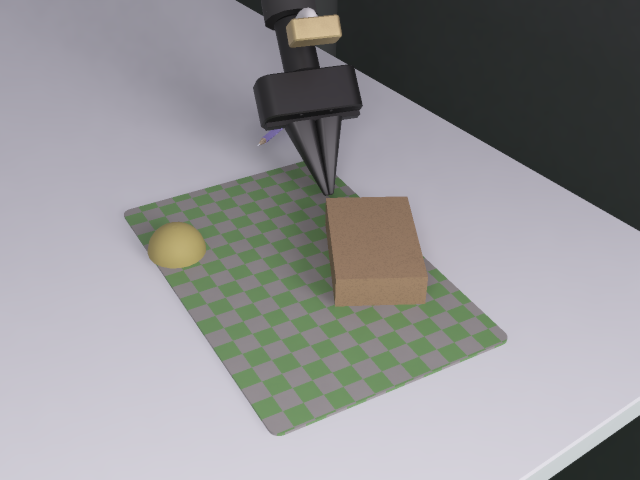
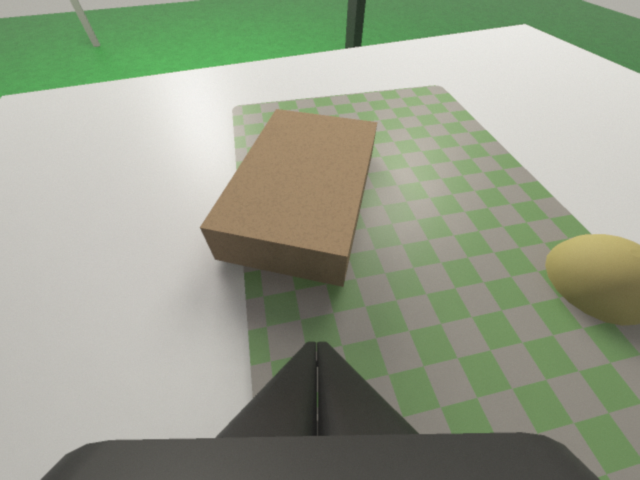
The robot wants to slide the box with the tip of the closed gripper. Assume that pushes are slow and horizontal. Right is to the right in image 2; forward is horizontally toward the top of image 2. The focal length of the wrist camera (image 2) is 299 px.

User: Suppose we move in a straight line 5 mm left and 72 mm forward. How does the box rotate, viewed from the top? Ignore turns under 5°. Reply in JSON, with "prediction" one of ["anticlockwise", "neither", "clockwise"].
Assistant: {"prediction": "neither"}
